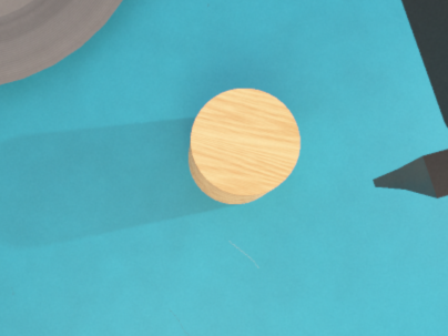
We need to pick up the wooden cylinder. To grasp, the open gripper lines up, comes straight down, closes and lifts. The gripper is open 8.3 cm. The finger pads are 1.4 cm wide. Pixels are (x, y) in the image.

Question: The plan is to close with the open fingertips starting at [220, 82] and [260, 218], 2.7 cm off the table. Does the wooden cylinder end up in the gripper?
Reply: Yes.
